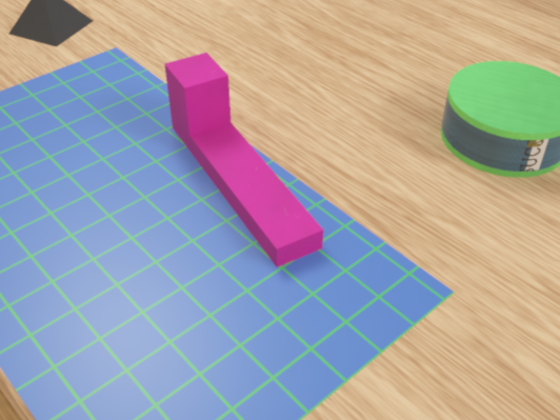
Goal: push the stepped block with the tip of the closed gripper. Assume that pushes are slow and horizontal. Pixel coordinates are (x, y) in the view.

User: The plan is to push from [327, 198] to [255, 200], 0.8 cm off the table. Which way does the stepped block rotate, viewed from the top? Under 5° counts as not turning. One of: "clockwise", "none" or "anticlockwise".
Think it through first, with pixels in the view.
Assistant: In the view, it goes mostly left.
The center of mass is at [224, 144]. Projected to the push's height, it's at [225, 155].
The push's line passes below the center of mass.
Pushing left, below the center of mass, turns it clockwise.
Answer: clockwise
